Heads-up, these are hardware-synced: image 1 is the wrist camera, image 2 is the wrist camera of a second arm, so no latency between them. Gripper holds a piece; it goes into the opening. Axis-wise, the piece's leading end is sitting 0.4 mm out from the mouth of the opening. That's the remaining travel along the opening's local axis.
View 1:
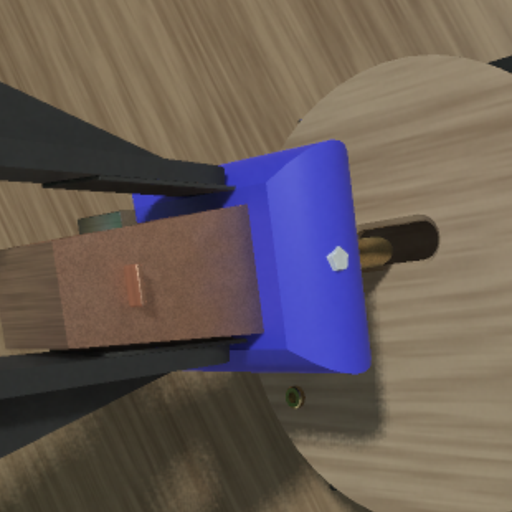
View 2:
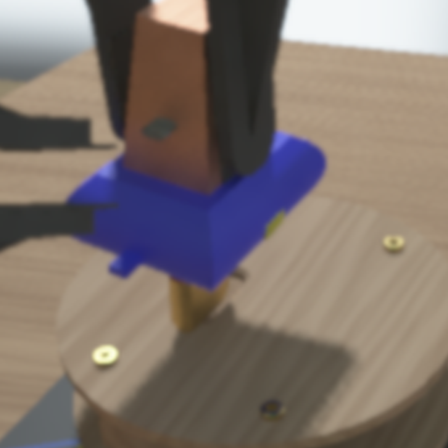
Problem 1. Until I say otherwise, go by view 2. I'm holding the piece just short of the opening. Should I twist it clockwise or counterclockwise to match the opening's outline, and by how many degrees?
Counterclockwise, 2 degrees.

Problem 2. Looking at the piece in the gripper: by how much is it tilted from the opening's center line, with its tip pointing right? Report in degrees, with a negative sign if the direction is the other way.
-5

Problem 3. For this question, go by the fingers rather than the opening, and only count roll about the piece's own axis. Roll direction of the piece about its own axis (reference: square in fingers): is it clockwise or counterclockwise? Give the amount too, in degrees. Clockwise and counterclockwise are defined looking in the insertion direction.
counterclockwise, 4°

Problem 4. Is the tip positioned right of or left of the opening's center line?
left

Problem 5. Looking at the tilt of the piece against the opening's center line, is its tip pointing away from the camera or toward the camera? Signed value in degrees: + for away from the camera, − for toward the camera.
+2

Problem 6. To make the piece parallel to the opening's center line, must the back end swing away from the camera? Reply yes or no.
yes

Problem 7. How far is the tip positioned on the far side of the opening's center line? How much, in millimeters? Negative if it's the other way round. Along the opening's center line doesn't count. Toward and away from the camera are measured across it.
-5.8

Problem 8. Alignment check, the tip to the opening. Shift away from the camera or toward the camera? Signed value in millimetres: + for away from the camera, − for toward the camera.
+5.8
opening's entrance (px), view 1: (389, 244)
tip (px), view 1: (360, 252)
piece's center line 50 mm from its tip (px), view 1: (134, 283)
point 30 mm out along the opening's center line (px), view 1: (268, 242)
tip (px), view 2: (200, 311)
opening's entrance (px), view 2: (213, 294)
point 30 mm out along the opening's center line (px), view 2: (199, 169)
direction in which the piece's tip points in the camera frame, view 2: [-0.02, 0.80, 0.60]
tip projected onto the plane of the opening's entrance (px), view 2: (201, 313)
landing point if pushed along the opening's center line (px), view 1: (362, 252)

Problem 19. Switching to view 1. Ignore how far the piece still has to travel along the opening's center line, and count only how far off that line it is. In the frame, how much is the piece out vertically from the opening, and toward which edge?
1.5 mm, toward the bottom edge

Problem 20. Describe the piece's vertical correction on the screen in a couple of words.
Move it up
